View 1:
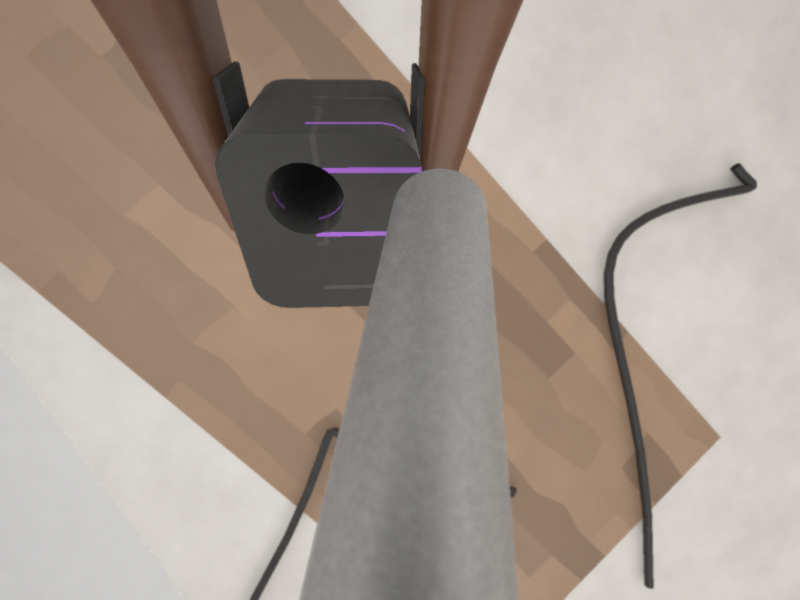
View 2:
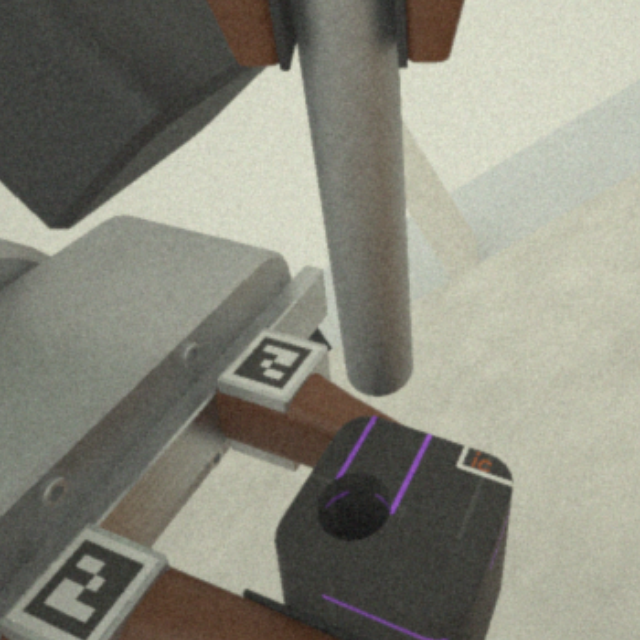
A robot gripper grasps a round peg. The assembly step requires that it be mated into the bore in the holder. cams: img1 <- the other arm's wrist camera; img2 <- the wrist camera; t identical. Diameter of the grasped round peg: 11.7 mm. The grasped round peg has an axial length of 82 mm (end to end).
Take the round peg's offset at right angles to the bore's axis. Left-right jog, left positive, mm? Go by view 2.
5 mm
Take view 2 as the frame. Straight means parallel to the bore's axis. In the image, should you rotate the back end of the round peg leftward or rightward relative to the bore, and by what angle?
Rightward, 3°
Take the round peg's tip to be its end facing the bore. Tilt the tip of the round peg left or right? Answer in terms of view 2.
Left
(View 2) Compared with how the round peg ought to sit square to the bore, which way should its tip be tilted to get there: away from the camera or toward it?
Toward it
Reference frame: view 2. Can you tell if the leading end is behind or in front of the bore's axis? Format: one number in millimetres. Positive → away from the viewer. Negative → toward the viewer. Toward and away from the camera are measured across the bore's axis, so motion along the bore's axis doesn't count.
18
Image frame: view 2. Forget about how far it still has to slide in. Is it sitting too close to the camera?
No
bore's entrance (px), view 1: (305,200)
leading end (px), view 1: (439,212)
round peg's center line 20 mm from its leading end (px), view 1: (429,335)
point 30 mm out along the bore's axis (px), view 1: (267,357)
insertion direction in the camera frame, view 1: [-0.06, -0.69, 0.72]
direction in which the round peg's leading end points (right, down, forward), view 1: [0.12, -0.71, 0.69]
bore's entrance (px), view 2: (354,505)
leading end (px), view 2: (379,367)
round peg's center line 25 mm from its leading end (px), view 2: (370,270)
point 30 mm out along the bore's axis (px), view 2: (346,368)
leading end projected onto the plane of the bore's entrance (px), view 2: (381,411)
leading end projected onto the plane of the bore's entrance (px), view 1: (428,173)
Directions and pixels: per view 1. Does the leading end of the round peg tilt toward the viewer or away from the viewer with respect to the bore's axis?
toward
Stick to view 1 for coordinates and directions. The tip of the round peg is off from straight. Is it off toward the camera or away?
toward
